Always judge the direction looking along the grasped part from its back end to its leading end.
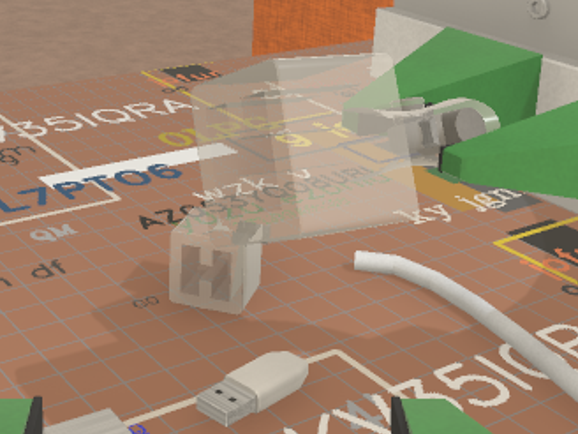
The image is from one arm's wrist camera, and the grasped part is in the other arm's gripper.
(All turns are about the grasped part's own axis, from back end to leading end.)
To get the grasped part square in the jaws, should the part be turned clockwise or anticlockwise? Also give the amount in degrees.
Anticlockwise, 25.0°
